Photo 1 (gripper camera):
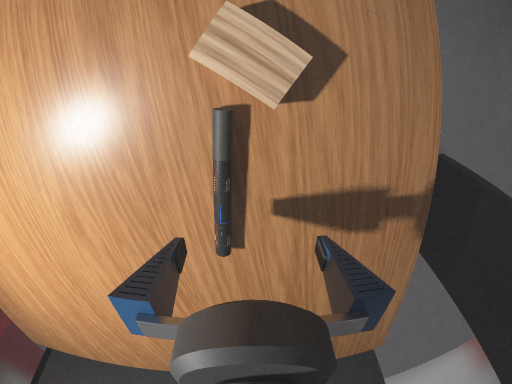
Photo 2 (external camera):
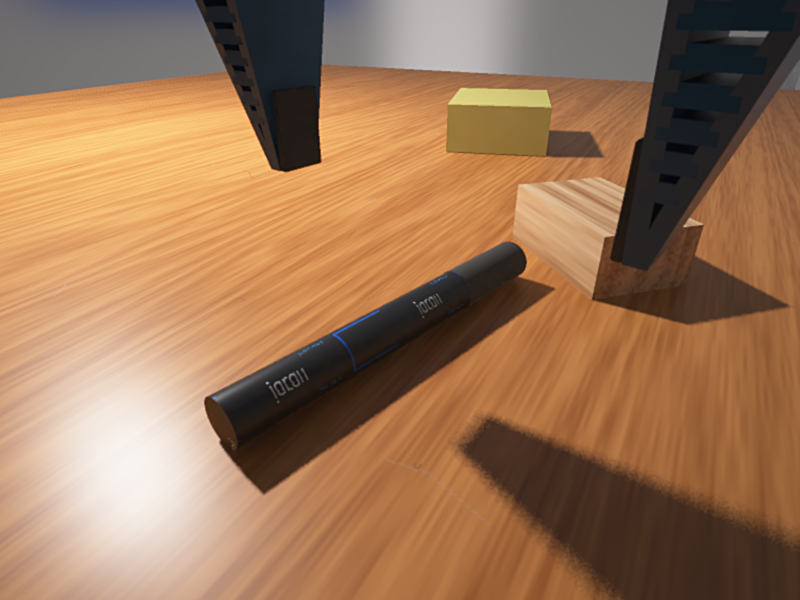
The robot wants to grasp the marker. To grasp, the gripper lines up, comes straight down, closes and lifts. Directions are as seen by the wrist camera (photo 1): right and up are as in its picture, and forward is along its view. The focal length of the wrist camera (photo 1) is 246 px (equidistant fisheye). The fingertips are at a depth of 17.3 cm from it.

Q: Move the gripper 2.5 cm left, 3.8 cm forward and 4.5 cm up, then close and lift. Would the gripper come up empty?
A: No.
